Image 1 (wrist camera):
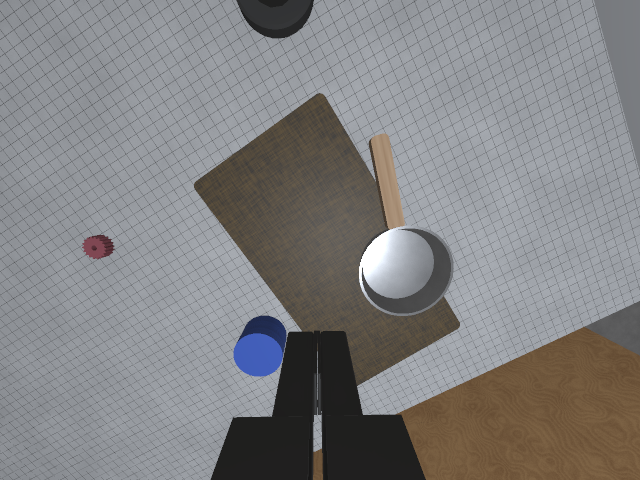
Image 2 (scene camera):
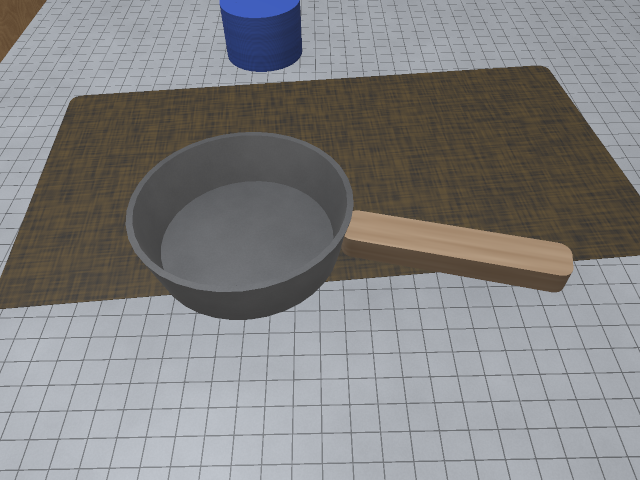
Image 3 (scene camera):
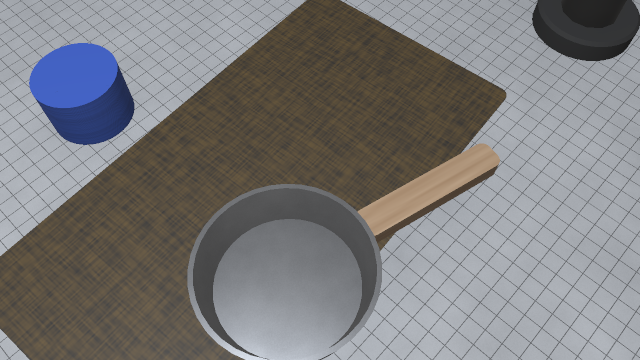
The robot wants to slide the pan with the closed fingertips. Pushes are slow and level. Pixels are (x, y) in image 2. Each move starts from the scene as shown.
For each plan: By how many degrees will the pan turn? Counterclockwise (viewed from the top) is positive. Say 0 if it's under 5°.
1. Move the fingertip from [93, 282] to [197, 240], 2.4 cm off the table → 0
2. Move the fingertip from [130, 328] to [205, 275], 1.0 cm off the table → 0
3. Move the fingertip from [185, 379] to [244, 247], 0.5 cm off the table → -17
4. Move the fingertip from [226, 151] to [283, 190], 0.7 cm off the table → -20
